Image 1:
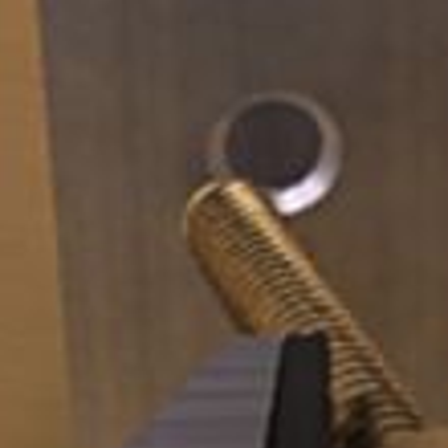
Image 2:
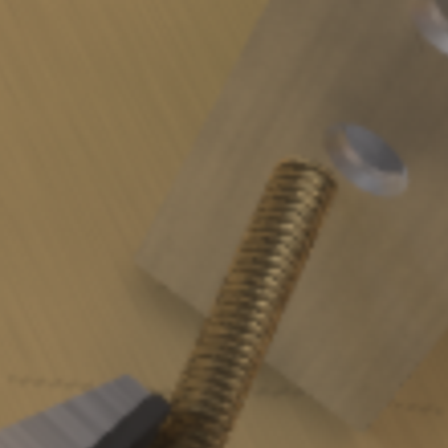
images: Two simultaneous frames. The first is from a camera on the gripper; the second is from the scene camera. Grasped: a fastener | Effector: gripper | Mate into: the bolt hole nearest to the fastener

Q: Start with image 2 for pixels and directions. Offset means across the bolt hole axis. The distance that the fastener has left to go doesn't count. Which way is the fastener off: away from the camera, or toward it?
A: away
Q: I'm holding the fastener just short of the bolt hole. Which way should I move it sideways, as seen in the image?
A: Right.
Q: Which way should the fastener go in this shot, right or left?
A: It should go right.
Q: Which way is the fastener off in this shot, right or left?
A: It's off to the left.
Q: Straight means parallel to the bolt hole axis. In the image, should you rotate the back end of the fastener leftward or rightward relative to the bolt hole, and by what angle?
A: Leftward, 15°
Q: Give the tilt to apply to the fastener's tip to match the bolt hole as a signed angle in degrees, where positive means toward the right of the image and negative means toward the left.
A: +15°
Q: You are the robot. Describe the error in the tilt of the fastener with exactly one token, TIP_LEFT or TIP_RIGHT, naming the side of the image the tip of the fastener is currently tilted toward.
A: TIP_LEFT
